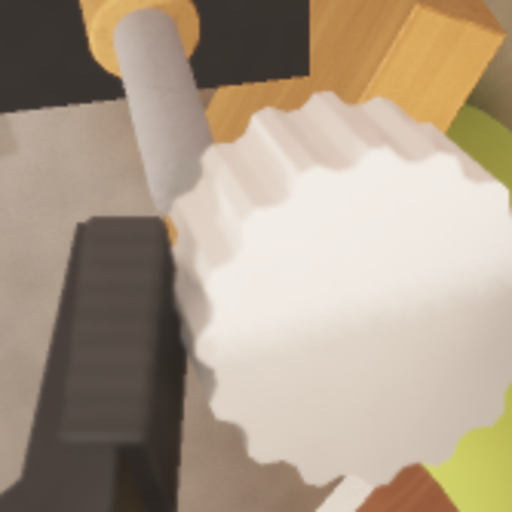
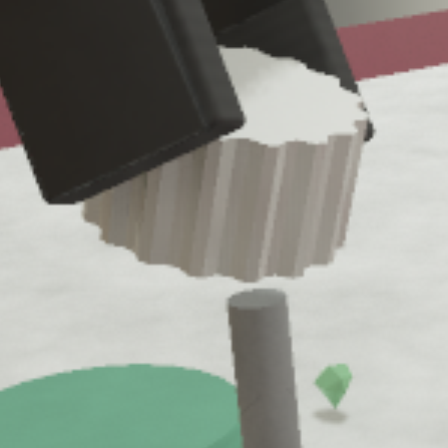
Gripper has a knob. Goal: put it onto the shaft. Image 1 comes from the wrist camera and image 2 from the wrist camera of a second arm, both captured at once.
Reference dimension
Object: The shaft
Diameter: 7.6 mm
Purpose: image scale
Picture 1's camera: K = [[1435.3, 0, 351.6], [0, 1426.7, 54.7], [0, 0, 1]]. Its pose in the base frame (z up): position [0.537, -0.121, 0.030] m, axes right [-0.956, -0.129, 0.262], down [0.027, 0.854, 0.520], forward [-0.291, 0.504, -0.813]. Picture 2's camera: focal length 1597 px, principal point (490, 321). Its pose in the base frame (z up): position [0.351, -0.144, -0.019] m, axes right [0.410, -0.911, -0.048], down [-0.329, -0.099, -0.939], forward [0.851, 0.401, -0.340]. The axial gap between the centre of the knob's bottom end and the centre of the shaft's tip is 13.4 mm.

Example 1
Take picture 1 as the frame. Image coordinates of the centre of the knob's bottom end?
(324, 248)

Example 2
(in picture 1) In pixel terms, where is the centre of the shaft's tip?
(189, 188)

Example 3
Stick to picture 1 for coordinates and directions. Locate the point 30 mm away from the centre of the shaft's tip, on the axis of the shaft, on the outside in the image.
(250, 403)

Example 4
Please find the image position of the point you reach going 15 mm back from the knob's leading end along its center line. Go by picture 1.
(374, 315)

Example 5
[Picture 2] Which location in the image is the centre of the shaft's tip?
(256, 298)

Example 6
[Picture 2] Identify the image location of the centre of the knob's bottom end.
(214, 220)

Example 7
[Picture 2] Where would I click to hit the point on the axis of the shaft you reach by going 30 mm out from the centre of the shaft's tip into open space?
(232, 62)

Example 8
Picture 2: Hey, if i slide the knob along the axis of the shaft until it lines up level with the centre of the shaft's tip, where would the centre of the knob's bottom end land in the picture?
(226, 327)

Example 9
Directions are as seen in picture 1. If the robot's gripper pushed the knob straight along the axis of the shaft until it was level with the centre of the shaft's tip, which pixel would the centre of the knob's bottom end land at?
(292, 165)

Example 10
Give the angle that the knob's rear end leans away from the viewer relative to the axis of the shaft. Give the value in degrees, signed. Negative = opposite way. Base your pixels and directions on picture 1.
-15

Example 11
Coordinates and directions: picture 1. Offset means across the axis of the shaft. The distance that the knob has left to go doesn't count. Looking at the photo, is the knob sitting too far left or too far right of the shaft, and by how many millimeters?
Too far right, 10.5 mm

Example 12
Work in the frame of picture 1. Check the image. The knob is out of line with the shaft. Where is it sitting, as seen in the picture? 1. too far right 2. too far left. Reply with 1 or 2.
1

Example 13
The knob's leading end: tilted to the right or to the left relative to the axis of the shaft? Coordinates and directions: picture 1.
left

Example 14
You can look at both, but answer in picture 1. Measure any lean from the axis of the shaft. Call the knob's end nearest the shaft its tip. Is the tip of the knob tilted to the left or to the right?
The tip is tilted to the left.
